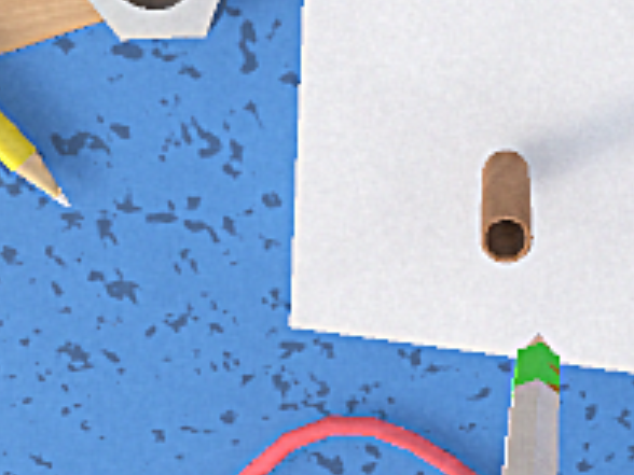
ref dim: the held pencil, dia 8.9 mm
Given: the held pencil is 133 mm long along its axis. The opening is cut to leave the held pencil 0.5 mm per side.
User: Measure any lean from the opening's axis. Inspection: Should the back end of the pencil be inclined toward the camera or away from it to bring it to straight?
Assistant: The back end should be inclined 6° away from the camera.
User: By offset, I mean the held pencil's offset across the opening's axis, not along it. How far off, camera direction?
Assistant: 8.2 mm too close to the camera.
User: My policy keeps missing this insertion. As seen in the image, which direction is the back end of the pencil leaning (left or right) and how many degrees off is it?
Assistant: Left, 3 degrees
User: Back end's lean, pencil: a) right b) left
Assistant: b
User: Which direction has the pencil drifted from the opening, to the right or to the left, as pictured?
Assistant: It has drifted to the right.
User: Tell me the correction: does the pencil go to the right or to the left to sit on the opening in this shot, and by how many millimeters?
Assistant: To the left, 6.4 millimeters
